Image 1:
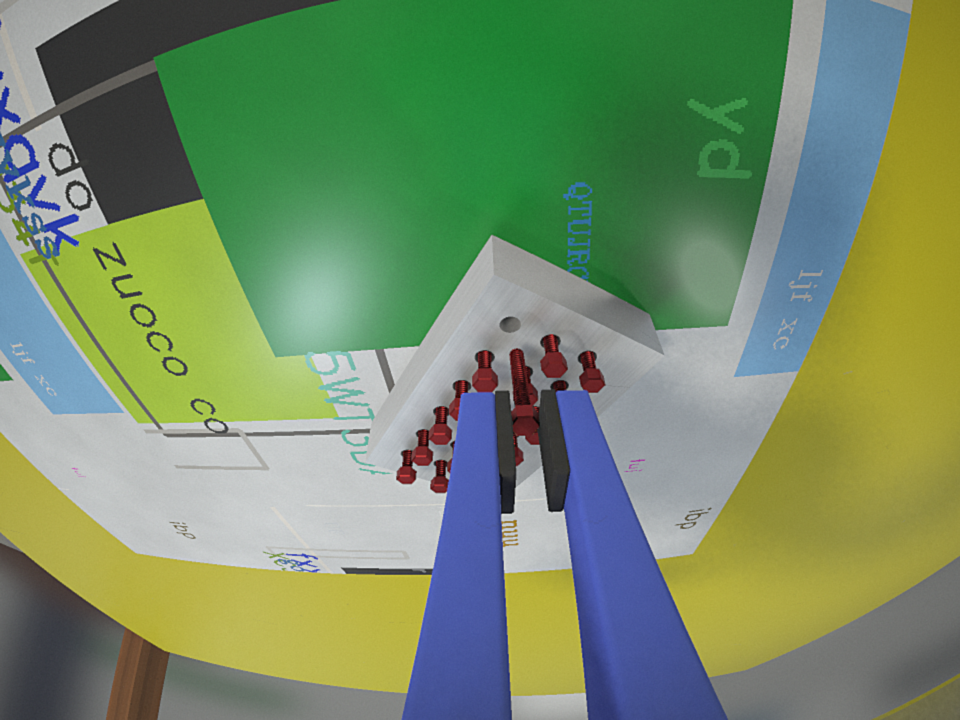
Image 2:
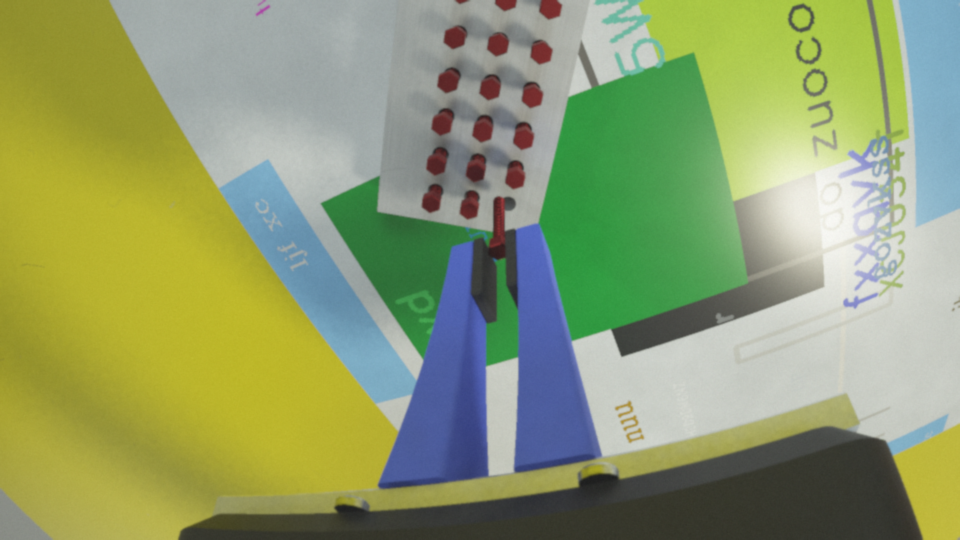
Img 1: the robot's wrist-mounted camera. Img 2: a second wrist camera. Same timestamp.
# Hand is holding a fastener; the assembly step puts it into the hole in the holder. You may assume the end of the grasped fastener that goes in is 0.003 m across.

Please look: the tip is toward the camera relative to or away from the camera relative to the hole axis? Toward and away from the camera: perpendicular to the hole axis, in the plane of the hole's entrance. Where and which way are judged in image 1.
away
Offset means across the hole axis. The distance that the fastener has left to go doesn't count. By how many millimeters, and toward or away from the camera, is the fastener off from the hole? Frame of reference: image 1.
3.8 mm away from the camera.
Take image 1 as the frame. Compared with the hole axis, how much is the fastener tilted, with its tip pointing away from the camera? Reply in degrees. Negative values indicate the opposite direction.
8.9
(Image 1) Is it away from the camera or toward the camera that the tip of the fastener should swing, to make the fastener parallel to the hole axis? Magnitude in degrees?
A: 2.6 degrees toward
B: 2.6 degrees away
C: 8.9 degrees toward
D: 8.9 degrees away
C
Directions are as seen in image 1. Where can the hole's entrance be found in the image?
(510, 324)
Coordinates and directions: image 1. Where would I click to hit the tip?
(516, 353)
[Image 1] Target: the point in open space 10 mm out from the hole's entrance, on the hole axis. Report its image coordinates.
(512, 360)
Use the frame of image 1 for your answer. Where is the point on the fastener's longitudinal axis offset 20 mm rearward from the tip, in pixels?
(524, 423)
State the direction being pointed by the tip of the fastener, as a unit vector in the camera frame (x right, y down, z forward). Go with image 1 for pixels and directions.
[-0.01, -0.59, 0.80]
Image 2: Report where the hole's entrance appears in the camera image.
(508, 203)
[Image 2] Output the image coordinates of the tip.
(498, 200)
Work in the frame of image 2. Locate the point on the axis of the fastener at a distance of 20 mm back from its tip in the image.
(499, 249)
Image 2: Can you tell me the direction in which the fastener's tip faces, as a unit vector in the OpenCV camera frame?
[0.03, -0.66, 0.75]
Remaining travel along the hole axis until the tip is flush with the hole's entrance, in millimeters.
4.6 mm
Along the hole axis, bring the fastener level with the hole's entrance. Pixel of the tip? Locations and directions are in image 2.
(499, 193)
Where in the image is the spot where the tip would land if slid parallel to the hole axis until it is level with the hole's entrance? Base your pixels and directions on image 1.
(515, 338)
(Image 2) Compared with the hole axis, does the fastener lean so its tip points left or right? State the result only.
left
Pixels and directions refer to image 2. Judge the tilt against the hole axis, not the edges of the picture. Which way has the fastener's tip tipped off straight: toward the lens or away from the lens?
Toward the lens, by 8.4°.
